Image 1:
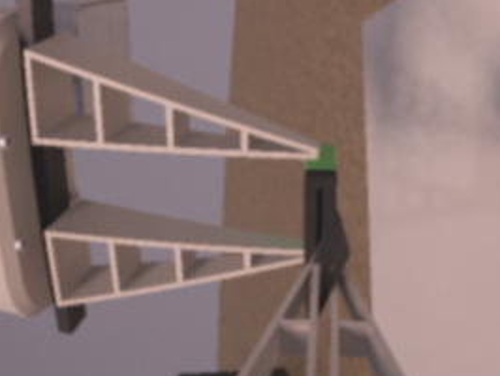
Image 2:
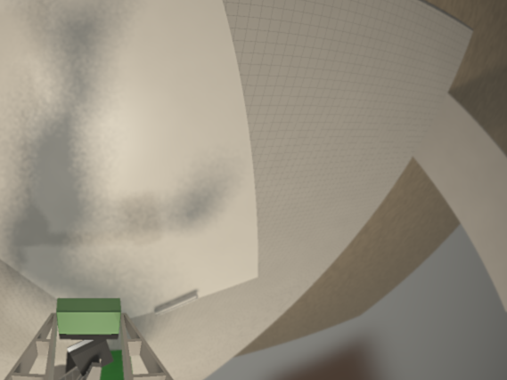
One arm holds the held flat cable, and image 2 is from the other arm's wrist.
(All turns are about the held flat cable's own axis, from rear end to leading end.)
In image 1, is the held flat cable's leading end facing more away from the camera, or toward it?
Away
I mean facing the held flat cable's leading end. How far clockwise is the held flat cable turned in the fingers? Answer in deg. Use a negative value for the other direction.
-23
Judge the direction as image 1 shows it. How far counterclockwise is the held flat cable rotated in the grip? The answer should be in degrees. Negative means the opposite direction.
-23
